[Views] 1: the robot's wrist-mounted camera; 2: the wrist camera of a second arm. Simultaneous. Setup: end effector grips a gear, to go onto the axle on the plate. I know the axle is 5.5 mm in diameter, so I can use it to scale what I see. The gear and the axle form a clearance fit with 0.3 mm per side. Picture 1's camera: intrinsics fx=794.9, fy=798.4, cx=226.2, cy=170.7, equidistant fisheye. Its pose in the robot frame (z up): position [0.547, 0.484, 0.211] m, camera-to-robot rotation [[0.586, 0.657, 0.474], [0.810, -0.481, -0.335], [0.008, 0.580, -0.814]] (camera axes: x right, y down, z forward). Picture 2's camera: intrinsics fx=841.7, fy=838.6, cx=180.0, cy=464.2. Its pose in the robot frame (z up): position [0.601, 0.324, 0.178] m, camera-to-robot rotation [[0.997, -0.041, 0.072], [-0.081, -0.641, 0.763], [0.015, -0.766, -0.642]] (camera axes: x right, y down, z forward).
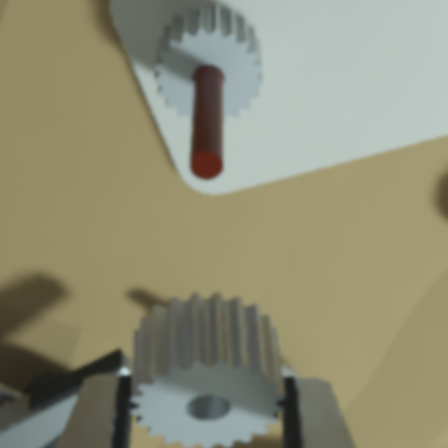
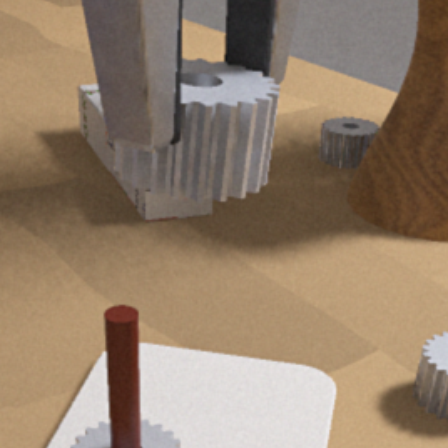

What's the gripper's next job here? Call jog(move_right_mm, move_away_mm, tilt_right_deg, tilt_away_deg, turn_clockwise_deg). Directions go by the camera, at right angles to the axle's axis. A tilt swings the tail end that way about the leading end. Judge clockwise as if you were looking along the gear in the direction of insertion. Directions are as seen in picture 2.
jog(-10.0, 6.5, -4, 0, 0)
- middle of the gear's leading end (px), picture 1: (205, 340)
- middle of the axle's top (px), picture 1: (206, 166)
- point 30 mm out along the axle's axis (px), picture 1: (203, 305)
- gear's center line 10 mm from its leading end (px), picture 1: (207, 399)
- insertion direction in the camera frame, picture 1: [-0.01, -0.58, 0.81]
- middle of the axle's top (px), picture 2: (121, 313)
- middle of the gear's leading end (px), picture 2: (190, 171)
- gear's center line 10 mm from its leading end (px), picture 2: (197, 91)
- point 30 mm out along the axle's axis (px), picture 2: (114, 116)
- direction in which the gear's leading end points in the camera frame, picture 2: [-0.08, 0.77, 0.64]
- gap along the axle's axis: 2.50 cm
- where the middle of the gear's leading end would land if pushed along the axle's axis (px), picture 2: (186, 335)
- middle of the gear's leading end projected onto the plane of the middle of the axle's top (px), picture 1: (207, 226)
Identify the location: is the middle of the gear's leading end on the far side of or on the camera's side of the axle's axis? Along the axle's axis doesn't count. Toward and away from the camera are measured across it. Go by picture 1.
far side
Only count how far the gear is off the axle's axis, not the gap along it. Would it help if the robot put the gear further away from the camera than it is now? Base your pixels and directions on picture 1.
No
